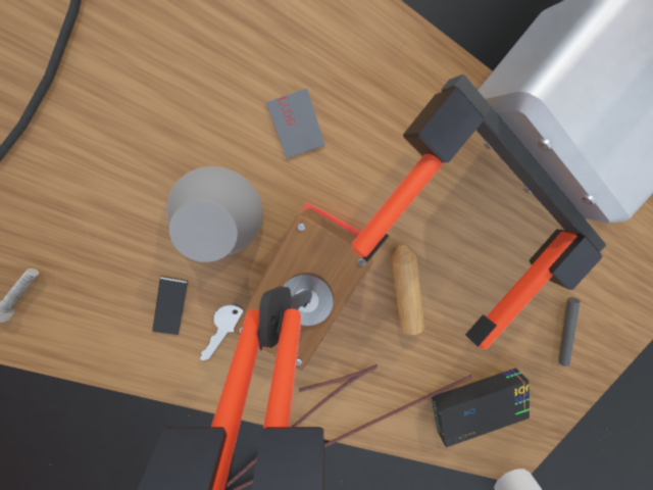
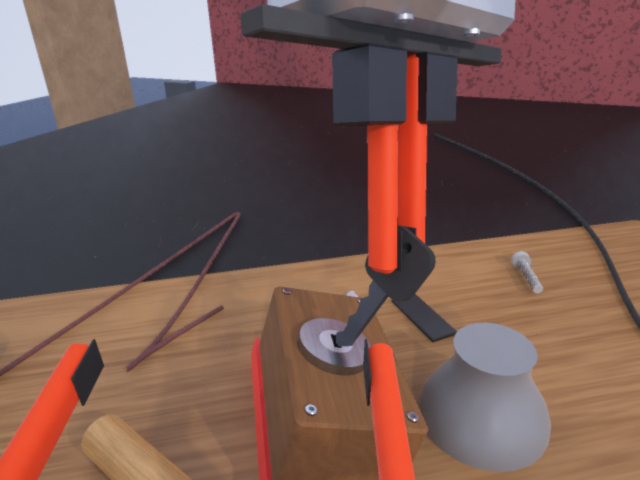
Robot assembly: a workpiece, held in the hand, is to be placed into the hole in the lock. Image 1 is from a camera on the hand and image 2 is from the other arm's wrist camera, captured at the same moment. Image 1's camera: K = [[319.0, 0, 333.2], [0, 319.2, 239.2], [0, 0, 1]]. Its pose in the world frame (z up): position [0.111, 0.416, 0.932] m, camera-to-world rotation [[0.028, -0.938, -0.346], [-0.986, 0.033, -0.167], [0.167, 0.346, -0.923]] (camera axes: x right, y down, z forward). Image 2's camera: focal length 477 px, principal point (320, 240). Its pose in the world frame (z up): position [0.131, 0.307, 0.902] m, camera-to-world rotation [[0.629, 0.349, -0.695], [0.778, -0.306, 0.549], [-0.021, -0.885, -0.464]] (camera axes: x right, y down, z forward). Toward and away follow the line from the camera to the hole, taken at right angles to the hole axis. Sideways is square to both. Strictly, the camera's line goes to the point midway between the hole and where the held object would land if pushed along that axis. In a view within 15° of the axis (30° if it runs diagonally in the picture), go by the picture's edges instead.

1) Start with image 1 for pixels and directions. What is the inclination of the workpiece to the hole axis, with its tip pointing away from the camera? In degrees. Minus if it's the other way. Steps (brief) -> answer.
Tip at (309, 295)
50 mm back along its center line: (265, 321)
If it were straight, that would be at (289, 344)
The difference has a component of 9.6 px nearer to the camera
At about 2.32 px/mm, that's 9.6 / 2.32 = 4.1 mm
Its rear end leans asin(4.1 / 50) = 5° that way, so its tip points further from the camera
Answer: 5
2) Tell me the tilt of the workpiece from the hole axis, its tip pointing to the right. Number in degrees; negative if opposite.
14
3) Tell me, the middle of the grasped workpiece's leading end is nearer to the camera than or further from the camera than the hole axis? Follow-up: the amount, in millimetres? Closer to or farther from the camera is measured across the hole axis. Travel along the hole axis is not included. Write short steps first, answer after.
Image 1: tip at (309, 295), hole at (306, 300)
Image 2: tip at (339, 344), hole at (336, 341)
Let g be the gap along the axis, d the offset away from image 1's camera, and s the offset to the right in image 1
s ≈ 0.7 mm
In image 1 it looks -3.1 mm out along the axis: 0.42 g + 0.91 d = -3.1
In image 2 it looks -0.6 mm out along the axis: 0.82 g + 0.48 d - 0.3 s = -0.6
Solving: g = 2.1 mm, d = -4.4 mm
Answer: 4.4 mm nearer
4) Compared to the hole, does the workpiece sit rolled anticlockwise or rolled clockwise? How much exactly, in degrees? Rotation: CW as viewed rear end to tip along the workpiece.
30° anticlockwise
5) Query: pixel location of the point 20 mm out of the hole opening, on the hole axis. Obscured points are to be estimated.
(299, 316)
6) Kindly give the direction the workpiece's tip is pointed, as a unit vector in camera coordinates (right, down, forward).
[0.27, -0.03, 0.96]
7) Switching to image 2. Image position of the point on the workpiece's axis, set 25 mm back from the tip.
(374, 295)
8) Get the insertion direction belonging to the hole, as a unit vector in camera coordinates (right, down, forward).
[-0.26, 0.88, 0.40]
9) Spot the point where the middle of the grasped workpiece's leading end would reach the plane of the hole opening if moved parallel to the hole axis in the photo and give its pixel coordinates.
(338, 348)
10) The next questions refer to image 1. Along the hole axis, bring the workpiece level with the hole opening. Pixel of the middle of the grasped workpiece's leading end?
(310, 294)
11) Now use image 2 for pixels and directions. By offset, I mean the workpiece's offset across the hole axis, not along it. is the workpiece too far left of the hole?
no
